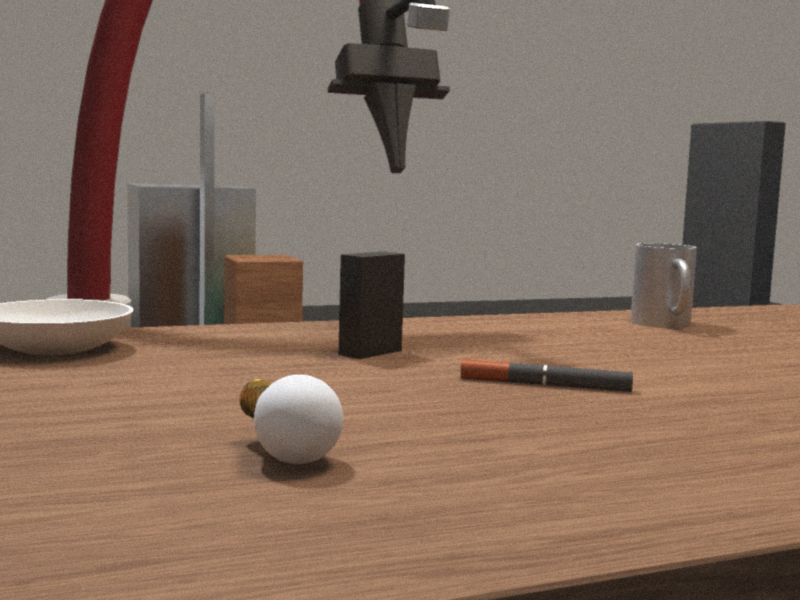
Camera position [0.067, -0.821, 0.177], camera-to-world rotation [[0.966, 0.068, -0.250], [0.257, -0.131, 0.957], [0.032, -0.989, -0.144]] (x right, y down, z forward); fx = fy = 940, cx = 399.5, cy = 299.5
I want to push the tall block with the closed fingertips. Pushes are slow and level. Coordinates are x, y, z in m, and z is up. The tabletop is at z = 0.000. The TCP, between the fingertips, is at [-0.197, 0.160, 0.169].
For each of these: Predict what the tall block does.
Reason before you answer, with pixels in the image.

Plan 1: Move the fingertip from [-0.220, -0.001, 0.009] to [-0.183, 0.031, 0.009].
Center of mass: [371, 303]
Path: [324, 343] to [372, 340]
Looking along the push, its line passes 0.017 m left of the center of mass.
Pushing on the left turns it clockwise.
Answer: It slides, and turns clockwise by about 15° (seen from above).
